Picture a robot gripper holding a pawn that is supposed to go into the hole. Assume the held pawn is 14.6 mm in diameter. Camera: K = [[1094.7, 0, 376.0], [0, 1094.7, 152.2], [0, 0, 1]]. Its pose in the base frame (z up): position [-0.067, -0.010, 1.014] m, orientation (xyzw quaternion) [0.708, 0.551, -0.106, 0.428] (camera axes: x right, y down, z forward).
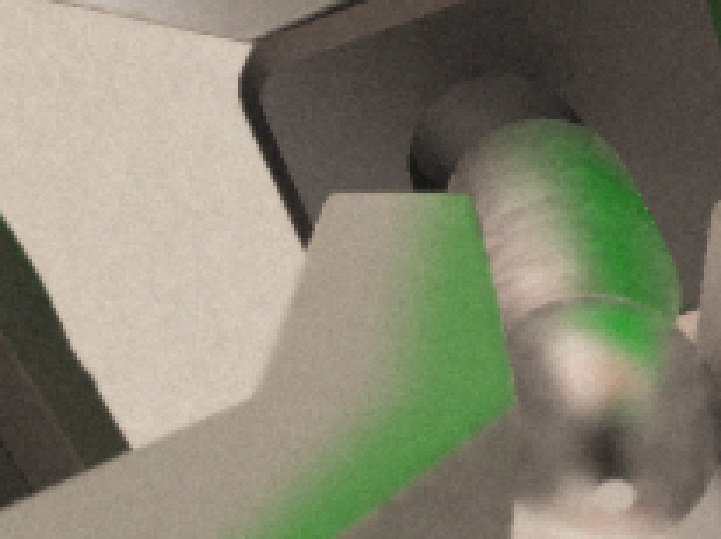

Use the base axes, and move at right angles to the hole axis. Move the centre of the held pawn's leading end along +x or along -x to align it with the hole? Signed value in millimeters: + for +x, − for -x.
0

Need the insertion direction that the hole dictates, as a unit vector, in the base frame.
[0.00, -0.66, -0.75]

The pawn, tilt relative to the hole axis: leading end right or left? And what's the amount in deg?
Right, 1 deg

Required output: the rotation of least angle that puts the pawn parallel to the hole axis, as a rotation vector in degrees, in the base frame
[-1, 0, 0]

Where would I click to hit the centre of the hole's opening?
(498, 161)

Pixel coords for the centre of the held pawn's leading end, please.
(538, 204)

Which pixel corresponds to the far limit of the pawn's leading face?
(559, 279)

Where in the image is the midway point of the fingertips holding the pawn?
(579, 381)

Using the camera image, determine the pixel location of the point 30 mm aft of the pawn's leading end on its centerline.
(598, 431)

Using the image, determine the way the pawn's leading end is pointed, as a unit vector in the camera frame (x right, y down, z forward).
[0.03, -0.35, 0.94]

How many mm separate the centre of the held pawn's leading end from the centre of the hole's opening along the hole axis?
11 mm

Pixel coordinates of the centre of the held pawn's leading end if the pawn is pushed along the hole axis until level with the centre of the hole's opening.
(523, 155)

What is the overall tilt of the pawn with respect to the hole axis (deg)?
1 deg
